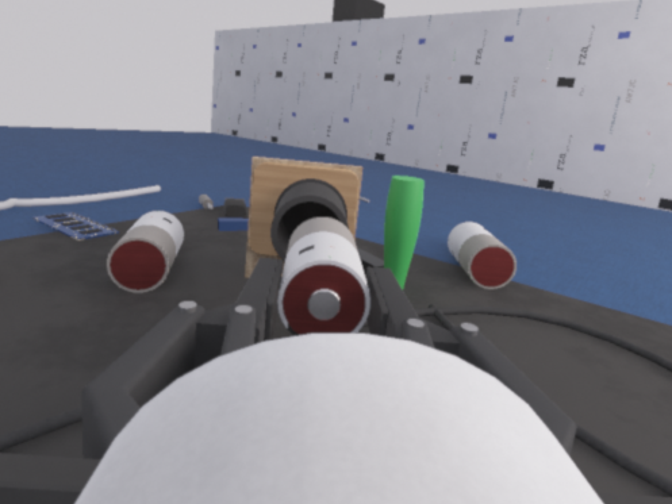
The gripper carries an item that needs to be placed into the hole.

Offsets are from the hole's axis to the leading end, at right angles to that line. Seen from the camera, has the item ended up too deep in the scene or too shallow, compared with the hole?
Too deep

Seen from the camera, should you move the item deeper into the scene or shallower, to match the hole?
Shallower

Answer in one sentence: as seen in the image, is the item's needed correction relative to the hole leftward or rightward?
Its needed correction is leftward.

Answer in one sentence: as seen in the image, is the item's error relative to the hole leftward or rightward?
Its error is rightward.

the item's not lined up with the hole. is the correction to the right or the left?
to the left
